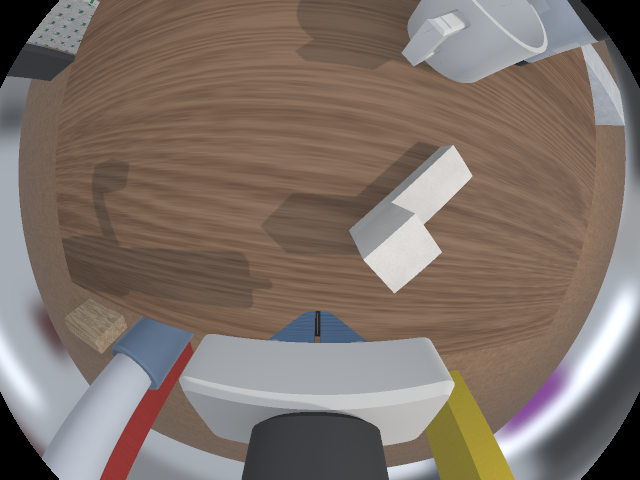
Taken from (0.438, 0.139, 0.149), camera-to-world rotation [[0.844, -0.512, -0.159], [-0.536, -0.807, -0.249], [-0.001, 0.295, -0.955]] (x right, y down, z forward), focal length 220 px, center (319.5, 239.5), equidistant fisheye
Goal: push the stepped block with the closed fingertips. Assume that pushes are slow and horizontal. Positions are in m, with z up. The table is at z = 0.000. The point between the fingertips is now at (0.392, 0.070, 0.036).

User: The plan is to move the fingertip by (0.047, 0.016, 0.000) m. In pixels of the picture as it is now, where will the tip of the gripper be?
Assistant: (373, 256)

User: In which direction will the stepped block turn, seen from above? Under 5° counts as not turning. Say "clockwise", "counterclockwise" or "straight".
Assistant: straight
